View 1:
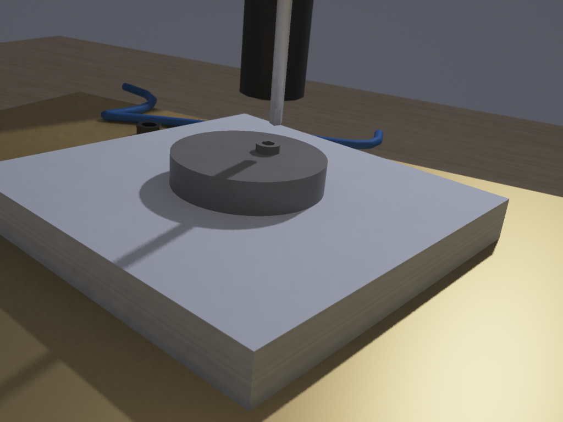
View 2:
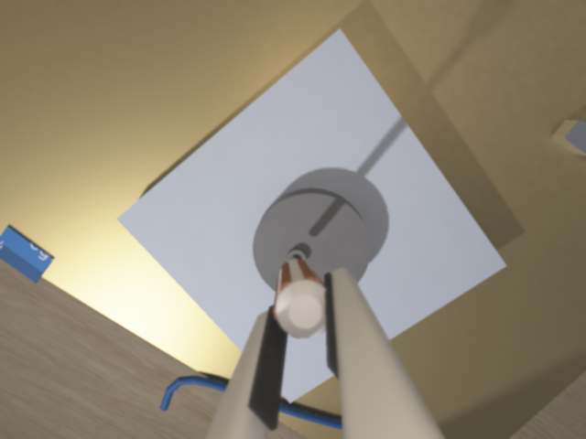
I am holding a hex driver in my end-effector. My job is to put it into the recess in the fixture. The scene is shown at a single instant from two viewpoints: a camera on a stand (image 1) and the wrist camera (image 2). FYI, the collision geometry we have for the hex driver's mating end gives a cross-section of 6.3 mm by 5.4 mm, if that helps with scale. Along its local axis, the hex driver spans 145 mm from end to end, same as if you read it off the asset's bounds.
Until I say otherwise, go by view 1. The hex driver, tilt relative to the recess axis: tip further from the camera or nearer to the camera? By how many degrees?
further, 19°
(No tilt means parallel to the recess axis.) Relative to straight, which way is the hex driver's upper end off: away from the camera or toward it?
Its upper end is off toward the camera.
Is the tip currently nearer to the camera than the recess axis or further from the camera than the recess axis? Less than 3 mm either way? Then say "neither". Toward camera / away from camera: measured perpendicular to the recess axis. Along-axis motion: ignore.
neither
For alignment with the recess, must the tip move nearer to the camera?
no
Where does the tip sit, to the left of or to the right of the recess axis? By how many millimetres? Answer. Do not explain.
right, 2.8 mm
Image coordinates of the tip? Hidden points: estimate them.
(275, 122)
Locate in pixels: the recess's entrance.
(268, 143)
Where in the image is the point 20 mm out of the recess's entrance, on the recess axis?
(271, 103)
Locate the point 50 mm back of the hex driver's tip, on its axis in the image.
(282, 26)
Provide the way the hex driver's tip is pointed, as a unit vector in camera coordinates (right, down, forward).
[-0.07, 0.73, 0.68]
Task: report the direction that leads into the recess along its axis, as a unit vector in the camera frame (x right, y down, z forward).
[-0.08, 0.91, 0.40]
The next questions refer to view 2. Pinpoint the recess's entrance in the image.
(296, 258)
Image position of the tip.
(292, 261)
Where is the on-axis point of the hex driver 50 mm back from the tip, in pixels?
(294, 269)
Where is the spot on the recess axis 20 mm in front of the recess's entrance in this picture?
(295, 271)
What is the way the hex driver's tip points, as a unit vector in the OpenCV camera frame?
[-0.04, 0.05, 1.00]
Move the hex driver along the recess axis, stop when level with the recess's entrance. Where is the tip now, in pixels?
(292, 254)
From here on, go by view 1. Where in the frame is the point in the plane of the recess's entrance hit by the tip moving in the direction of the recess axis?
(273, 145)
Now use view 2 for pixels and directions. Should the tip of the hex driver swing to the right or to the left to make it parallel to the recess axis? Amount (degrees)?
right, 2°
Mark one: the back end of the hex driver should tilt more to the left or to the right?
left
